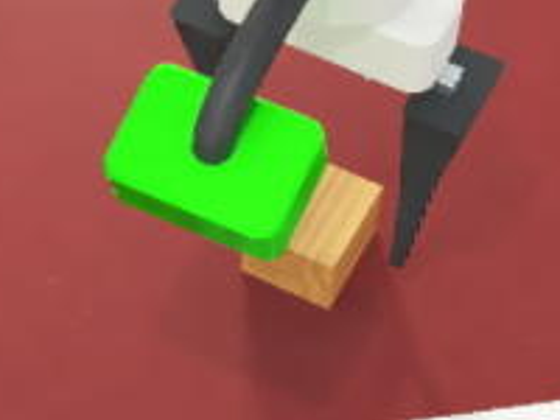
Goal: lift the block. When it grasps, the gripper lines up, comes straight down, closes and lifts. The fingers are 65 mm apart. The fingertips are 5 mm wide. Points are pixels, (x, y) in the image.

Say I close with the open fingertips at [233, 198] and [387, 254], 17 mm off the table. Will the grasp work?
Yes
